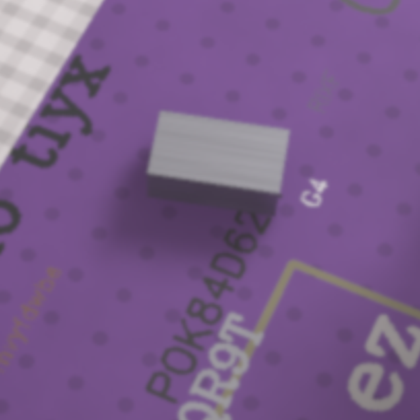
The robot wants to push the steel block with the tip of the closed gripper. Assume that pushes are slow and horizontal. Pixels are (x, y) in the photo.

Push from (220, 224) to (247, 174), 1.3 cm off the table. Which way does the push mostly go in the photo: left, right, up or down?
up

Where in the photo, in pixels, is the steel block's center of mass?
(217, 163)

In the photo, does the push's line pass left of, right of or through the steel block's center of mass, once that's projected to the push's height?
Right of it

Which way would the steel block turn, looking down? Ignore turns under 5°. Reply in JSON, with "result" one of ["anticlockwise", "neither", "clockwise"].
{"result": "anticlockwise"}
